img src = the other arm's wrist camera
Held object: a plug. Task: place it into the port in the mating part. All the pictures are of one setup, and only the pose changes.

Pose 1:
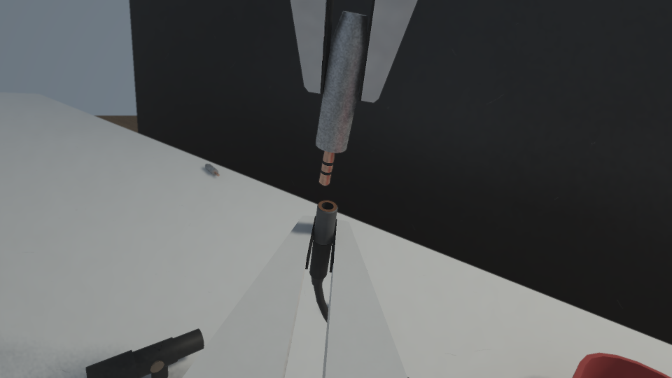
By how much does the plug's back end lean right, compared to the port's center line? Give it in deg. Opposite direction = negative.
2.7
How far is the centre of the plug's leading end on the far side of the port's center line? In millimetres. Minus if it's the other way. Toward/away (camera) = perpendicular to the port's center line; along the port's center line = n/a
2.1
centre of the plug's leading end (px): (324, 183)
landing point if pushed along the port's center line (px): (321, 201)
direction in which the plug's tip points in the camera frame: [-0.17, 0.84, 0.52]

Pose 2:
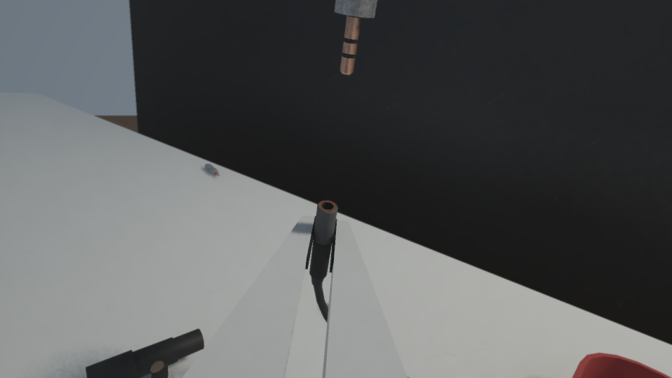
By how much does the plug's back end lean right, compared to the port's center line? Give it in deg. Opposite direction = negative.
0.0
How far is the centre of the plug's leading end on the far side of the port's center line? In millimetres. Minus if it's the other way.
0.0
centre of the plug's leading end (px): (346, 73)
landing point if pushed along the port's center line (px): (327, 206)
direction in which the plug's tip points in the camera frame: [-0.13, 0.83, 0.55]

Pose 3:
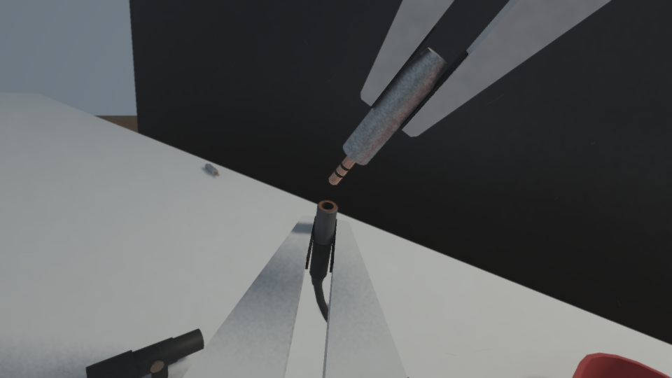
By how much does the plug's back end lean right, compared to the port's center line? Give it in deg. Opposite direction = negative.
26.2
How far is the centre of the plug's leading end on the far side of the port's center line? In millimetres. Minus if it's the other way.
5.6
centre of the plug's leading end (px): (332, 182)
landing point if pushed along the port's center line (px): (330, 197)
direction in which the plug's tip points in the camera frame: [-0.55, 0.64, 0.54]
